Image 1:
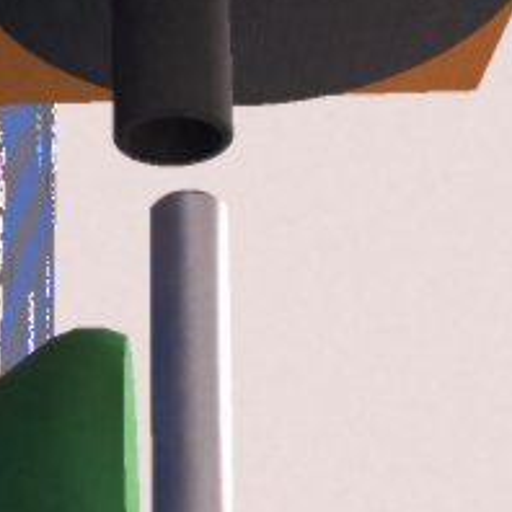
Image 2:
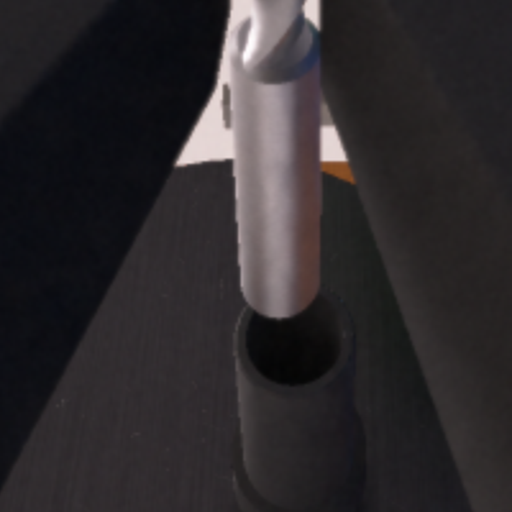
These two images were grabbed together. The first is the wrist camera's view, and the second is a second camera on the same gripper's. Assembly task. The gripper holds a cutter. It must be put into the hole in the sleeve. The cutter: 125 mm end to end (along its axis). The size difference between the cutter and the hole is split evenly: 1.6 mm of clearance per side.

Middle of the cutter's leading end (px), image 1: [187, 204]
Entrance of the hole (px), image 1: [173, 140]
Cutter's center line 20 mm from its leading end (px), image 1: [189, 322]
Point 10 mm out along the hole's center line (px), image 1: [175, 200]
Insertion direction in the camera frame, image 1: [-0.03, -0.99, 0.17]
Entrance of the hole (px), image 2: [294, 335]
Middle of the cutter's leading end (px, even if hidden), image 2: [280, 282]
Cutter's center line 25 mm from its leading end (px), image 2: [278, 185]
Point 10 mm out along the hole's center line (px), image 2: [293, 297]
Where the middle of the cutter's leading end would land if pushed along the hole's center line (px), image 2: [282, 319]
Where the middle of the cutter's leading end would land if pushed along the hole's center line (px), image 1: [186, 148]

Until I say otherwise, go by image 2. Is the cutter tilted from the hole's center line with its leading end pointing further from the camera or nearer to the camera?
Further

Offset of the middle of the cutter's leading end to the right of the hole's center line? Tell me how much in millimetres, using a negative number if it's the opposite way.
-2

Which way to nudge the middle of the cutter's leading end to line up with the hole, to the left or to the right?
Right

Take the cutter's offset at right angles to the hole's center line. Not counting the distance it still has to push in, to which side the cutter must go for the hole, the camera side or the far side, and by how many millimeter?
To the camera side, 3 mm.

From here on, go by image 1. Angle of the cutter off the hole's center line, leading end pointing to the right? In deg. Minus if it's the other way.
0.9

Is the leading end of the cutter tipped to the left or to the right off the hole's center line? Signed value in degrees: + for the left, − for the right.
-0.9

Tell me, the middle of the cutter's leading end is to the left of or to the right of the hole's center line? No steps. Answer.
Right
